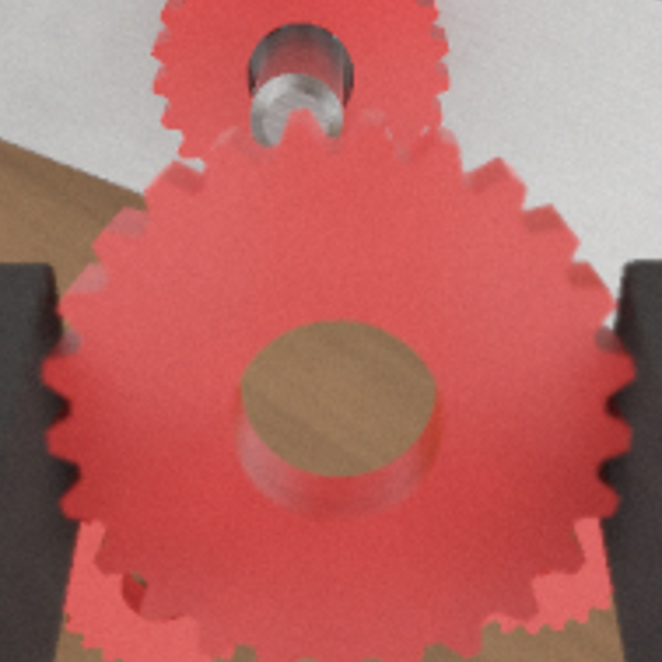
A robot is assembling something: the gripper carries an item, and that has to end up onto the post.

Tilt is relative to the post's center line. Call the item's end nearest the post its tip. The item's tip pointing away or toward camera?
away
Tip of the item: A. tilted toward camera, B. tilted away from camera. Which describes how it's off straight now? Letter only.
B
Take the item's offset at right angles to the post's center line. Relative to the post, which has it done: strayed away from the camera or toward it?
toward
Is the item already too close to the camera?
Yes
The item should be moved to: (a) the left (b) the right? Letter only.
a
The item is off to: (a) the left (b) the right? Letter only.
b
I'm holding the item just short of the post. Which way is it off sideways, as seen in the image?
Right.
